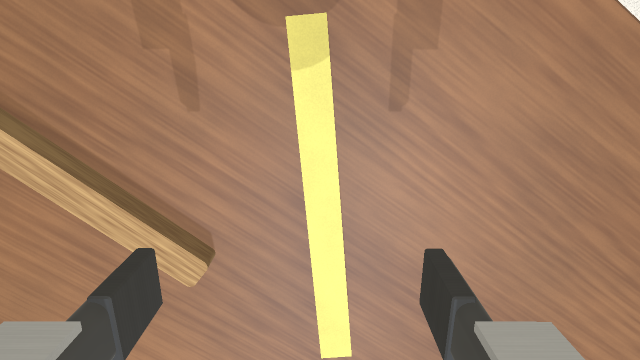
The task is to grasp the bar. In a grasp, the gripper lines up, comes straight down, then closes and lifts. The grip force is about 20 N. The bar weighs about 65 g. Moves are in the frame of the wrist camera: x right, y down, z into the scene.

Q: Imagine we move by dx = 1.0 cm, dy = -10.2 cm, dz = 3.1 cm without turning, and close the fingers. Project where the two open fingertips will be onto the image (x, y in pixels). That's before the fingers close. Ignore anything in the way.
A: (215, 20) and (425, 20)

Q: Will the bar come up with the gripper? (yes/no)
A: yes
